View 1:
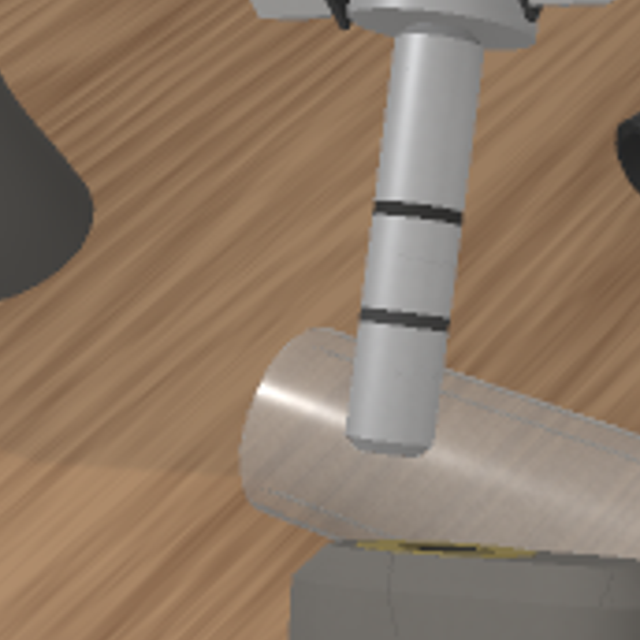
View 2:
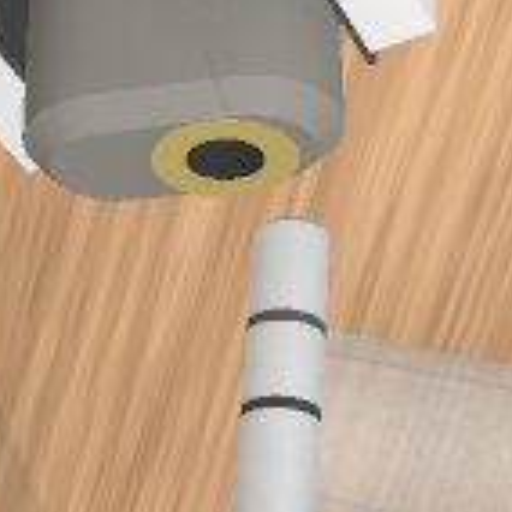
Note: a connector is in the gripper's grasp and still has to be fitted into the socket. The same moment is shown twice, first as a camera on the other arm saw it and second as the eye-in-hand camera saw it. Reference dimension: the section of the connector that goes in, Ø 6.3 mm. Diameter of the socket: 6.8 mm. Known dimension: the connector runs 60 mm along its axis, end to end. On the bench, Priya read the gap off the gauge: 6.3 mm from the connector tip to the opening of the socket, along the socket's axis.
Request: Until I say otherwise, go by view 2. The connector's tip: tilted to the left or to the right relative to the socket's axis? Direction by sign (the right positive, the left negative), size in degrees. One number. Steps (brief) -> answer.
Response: Tip at (292, 228)
20 mm back along its center line: (278, 453)
If it were straight, that would be at (299, 453)
The difference has a component of 21.1 px to the left
At about 12.81 px/mm, that's 21.1 / 12.81 = 1.6 mm
Its back end leans asin(1.6 / 20) = 5° that way, so its tip points to the right
So: 5
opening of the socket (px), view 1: (446, 548)
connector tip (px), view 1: (387, 453)
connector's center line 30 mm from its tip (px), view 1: (441, 30)
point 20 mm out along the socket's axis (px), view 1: (462, 259)
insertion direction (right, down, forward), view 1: [-0.06, 1.00, 0.00]
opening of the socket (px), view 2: (225, 159)
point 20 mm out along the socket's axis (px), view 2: (227, 376)
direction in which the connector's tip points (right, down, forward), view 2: [0.07, -0.89, 0.44]
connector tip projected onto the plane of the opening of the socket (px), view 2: (290, 163)
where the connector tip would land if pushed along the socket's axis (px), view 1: (382, 542)
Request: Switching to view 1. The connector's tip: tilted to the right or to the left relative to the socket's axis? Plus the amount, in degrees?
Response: left, 4°
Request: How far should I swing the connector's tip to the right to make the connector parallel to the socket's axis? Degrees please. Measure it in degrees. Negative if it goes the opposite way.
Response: 4
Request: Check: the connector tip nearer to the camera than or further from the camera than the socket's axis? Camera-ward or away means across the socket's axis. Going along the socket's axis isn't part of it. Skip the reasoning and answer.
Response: further
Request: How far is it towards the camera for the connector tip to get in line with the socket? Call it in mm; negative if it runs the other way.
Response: 3.4
